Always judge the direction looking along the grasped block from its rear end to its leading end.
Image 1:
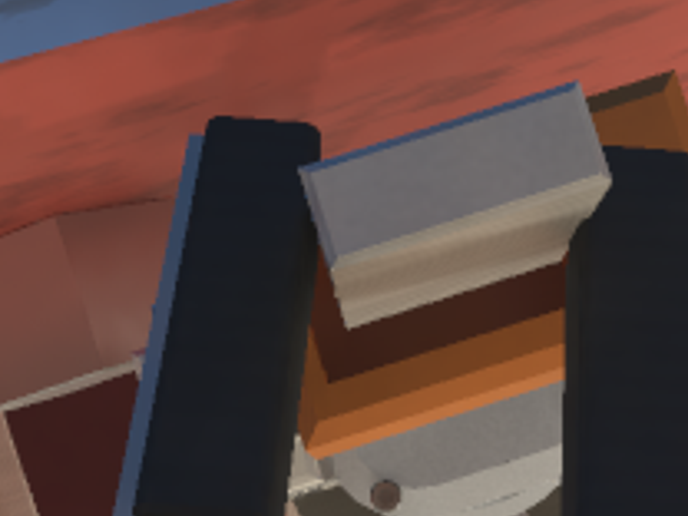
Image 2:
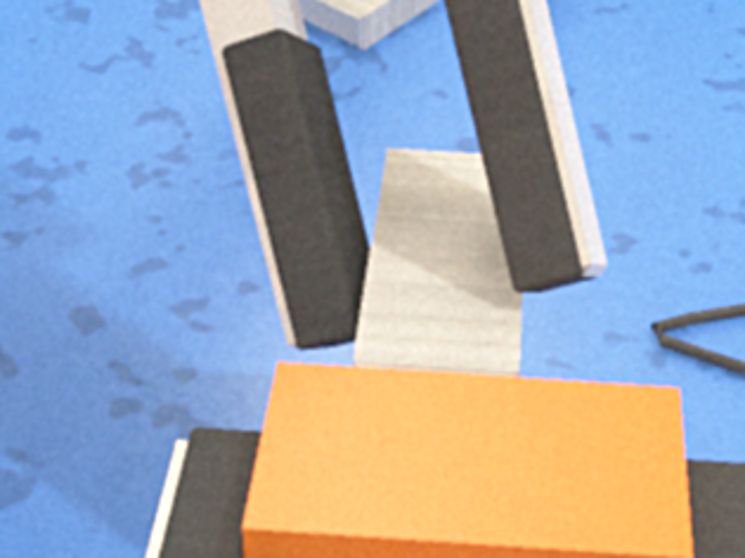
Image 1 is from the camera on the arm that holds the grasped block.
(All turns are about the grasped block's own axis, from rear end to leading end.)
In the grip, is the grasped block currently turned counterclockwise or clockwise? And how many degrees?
counterclockwise, 22°
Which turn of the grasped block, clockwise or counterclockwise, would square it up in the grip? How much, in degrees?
clockwise, 22°
